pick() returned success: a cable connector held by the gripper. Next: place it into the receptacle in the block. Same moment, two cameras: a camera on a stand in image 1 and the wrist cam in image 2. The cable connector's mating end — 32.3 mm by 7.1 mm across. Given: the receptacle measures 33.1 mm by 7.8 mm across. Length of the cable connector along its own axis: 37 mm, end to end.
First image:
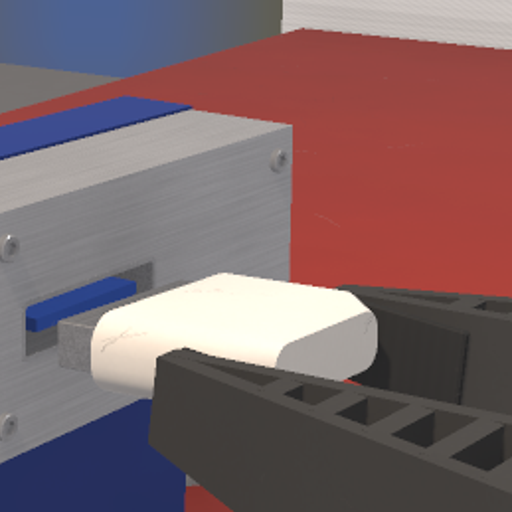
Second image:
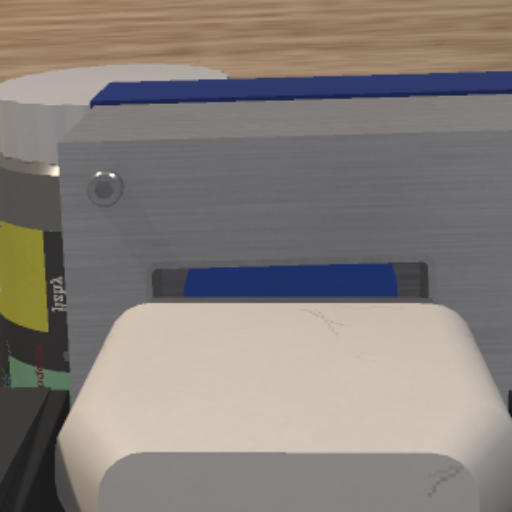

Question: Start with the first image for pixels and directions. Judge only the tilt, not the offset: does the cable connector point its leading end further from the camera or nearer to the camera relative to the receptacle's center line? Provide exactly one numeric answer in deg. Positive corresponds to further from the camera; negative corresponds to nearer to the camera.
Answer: 1
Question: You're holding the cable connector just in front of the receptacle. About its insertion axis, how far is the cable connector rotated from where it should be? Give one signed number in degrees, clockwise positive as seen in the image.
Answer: +2°
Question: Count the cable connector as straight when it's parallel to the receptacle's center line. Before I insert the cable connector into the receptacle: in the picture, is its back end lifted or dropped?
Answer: Lifted
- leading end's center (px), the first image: (121, 321)
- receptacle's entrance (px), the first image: (91, 307)
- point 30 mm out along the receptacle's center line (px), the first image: (252, 342)
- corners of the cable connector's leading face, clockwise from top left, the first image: (56, 320), (180, 279), (180, 322), (57, 367)
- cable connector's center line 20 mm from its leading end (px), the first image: (228, 339)
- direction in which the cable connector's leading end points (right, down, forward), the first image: [-0.83, -0.04, 0.56]
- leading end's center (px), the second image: (290, 326)
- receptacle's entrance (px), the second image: (290, 297)
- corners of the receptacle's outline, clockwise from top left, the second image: (151, 269), (428, 261), (429, 324), (154, 332)
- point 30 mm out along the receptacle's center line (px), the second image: (290, 426)
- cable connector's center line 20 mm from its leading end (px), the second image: (289, 406)
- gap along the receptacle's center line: 5.8 mm
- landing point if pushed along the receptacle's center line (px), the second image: (290, 306)
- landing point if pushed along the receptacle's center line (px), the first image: (91, 314)
